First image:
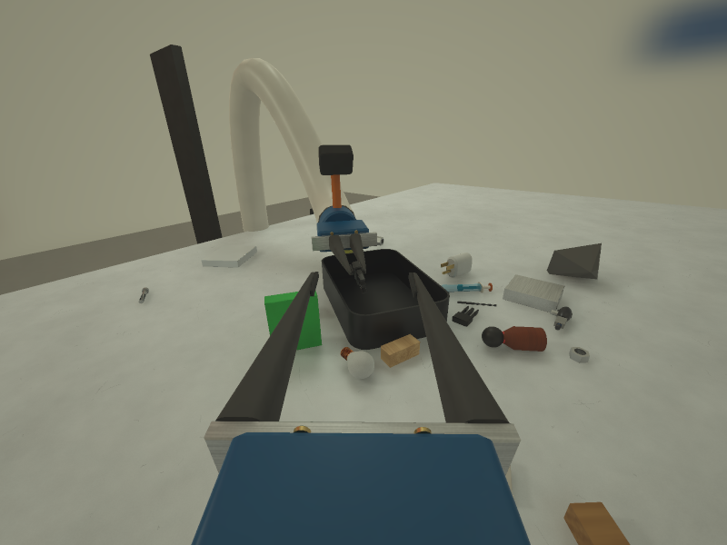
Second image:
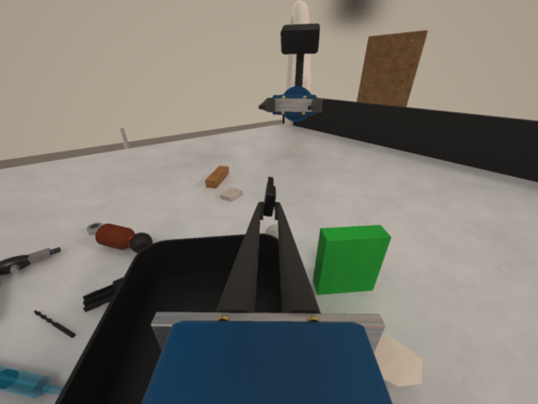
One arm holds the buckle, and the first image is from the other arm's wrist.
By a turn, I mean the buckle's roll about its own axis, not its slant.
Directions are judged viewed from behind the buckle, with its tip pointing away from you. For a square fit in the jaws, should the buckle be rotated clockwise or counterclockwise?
counterclockwise

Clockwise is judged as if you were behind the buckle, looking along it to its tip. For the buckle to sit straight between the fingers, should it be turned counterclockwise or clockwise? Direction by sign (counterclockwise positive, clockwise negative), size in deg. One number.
+9

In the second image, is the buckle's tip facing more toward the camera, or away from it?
away
